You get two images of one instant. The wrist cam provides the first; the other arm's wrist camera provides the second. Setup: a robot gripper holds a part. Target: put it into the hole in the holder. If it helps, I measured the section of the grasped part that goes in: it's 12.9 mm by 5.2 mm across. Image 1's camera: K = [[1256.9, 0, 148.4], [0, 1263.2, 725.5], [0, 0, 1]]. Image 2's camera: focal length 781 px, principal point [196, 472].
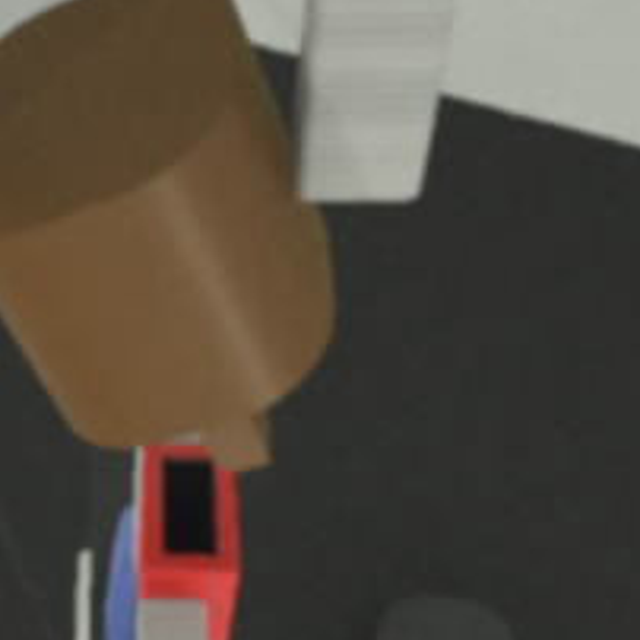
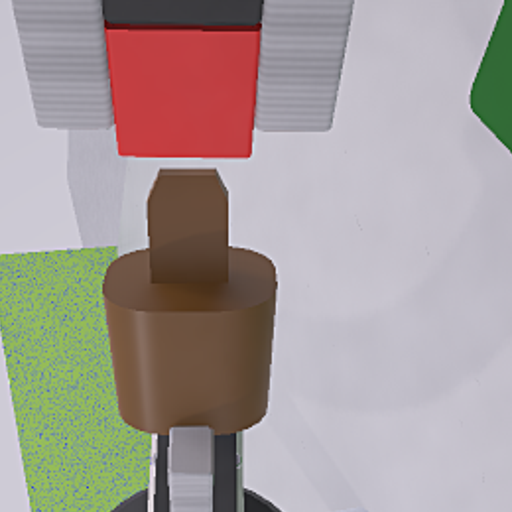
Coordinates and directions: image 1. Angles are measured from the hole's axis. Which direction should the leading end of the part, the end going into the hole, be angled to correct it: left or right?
left
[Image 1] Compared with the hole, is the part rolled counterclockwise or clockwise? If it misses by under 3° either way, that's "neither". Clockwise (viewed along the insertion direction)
neither
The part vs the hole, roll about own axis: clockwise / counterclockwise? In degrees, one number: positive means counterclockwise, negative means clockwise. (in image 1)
0
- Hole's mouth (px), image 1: [189, 505]
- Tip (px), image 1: [251, 435]
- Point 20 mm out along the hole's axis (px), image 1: [202, 377]
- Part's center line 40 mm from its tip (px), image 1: [86, 108]
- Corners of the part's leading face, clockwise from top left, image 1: [233, 408], [265, 398], [269, 463], [236, 472]
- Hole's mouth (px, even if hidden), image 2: [185, 133]
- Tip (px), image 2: [187, 171]
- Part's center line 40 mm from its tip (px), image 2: [193, 390]
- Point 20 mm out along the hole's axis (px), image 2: [187, 237]
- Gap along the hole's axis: 11.8 mm
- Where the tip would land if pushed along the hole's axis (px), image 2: [186, 105]
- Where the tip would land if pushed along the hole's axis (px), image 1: [240, 506]
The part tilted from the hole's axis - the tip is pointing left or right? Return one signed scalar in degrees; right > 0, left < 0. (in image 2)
-1
